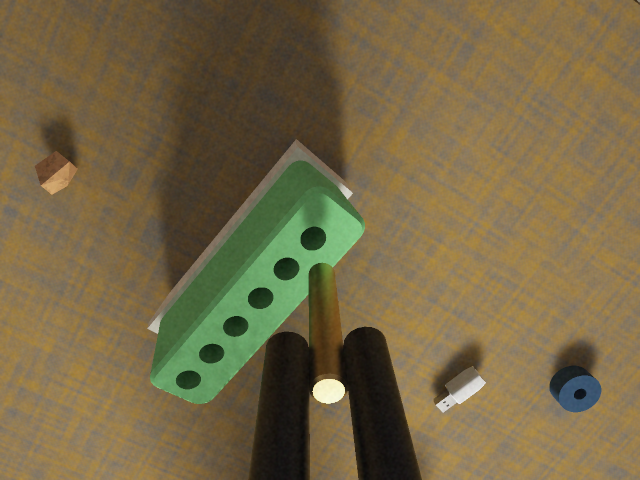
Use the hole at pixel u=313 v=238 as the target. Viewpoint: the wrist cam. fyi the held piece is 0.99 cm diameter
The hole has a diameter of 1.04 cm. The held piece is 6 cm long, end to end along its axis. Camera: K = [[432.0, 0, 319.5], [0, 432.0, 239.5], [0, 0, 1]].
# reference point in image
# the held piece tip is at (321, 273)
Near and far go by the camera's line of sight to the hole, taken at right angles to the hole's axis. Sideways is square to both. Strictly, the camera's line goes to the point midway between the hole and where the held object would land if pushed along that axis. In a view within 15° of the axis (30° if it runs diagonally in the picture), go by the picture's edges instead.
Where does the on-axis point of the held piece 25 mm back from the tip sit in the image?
(324, 311)

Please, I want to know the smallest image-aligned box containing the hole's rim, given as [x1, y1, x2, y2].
[300, 226, 326, 250]

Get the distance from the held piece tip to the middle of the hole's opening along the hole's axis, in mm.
12.1

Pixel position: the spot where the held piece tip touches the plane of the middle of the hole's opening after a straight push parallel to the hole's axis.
(315, 258)

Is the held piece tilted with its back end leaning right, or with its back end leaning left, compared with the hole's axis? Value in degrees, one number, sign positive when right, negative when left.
-10

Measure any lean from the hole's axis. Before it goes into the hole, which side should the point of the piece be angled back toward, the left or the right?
It should be angled back toward the left.

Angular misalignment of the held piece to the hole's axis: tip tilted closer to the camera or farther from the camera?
farther

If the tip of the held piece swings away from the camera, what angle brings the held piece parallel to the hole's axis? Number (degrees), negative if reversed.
-4

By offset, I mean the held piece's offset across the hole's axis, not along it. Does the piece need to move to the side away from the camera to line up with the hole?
No

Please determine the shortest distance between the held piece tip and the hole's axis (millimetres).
8.8
